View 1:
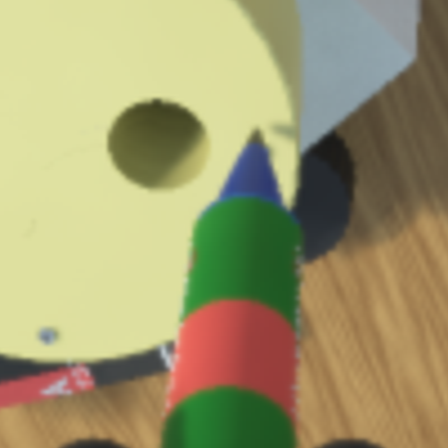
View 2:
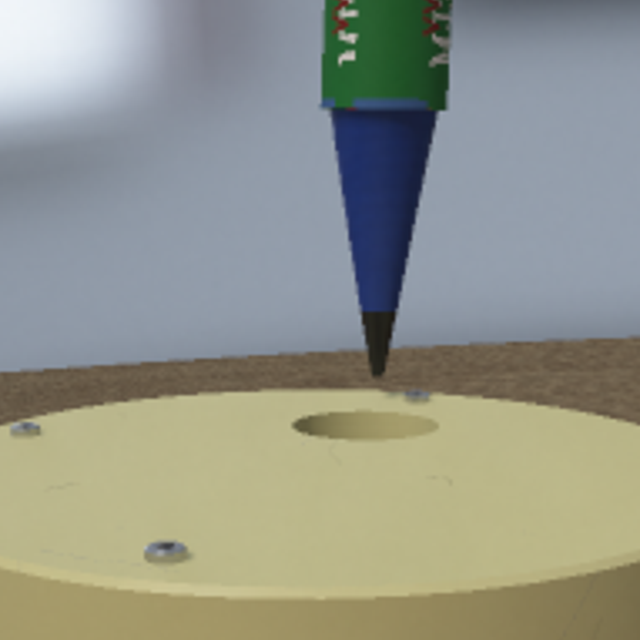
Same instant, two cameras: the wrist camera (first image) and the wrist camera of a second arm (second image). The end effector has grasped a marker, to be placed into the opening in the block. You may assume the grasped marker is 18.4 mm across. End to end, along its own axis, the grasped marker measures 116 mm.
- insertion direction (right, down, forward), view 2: [-0.05, 0.96, 0.26]
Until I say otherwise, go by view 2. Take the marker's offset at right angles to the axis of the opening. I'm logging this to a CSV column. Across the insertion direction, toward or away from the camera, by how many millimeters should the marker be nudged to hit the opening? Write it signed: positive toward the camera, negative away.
19.8
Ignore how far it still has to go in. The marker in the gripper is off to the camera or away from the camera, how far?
Away from the camera, 19.8 mm.
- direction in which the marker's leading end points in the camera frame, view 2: [-0.05, 0.96, 0.26]
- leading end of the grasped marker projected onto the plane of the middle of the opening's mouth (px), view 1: [257, 123]
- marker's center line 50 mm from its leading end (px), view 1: [243, 275]
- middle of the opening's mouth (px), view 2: [365, 425]
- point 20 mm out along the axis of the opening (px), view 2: [367, 277]
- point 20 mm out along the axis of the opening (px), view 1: [147, 196]
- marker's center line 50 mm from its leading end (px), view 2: [386, 35]
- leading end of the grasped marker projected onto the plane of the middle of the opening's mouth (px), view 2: [377, 398]
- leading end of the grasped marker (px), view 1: [256, 132]
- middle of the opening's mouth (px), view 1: [158, 145]
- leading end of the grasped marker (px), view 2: [377, 375]
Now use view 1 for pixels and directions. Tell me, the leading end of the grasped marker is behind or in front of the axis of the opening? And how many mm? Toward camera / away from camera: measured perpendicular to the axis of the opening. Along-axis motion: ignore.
in front, 8.0 mm
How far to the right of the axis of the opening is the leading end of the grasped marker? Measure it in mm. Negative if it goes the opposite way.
18.2
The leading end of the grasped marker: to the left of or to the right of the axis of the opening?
right
